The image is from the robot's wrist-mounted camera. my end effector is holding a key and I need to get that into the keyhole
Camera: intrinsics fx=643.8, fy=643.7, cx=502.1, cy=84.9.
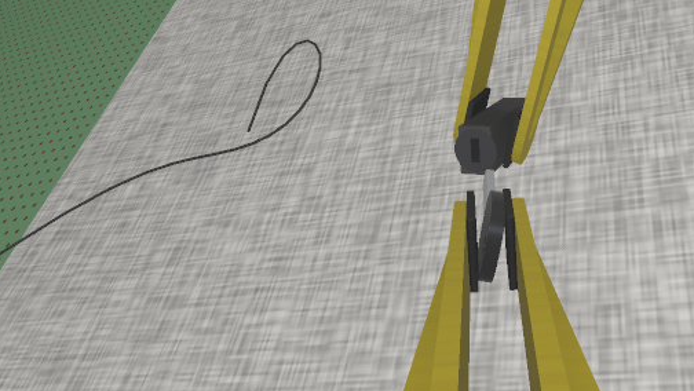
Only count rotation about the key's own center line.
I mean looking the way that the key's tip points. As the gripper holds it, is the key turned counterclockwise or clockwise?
Clockwise
